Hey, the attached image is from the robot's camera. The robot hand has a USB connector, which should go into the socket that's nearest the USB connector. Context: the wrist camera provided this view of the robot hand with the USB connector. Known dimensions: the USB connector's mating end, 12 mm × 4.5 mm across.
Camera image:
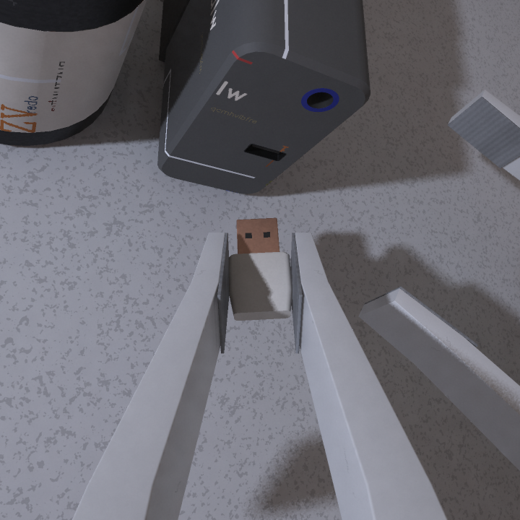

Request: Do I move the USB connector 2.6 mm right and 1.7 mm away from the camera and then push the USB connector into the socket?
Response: No. Tilt the USB connector's rear end 3° left and 8° away from the camera, pivoting on its tip. Turn it 28° clockwise, as seen from its rear end. Then make that move, and guide it straight in.
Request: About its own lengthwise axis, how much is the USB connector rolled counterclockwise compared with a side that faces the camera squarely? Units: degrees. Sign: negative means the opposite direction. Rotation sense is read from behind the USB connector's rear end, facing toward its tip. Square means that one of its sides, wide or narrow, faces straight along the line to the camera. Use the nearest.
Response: -1
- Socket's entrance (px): (265, 152)
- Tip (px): (256, 222)
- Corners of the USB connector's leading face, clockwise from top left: (236, 219), (277, 217), (276, 225), (237, 226)
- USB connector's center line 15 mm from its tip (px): (259, 267)
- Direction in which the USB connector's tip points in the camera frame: [-0.05, -0.90, 0.44]
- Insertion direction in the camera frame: [0.00, -0.95, 0.31]
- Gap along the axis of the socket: 24.5 mm
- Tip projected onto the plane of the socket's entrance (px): (256, 149)
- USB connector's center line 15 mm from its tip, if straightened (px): (256, 270)
